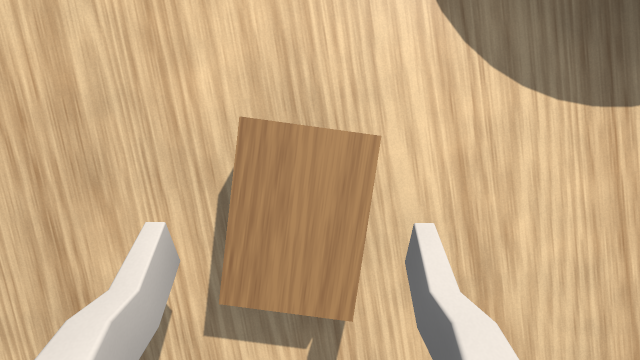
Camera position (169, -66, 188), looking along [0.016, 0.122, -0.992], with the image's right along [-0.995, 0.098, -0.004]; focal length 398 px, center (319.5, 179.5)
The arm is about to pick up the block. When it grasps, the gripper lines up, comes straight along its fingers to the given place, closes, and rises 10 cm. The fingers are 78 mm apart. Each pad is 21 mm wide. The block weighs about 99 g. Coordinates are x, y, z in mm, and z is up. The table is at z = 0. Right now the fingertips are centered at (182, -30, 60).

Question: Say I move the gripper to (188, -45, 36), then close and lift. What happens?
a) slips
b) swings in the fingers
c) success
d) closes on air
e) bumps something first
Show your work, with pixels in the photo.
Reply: Open fingertips: (177, 188) and (378, 189)
Their height above the table: 36 mm
Way in: clear.
The fingers overlap it by 20 mm from their tips.
Width at the pads: 51 mm
Once gripped, the pads press on it head-on.
Weight: about 99 g
Center of mass: (301, 209)
The pads can hold that.
Answer: c

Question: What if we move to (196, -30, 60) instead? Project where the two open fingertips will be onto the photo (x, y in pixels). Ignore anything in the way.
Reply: (133, 246) and (368, 247)
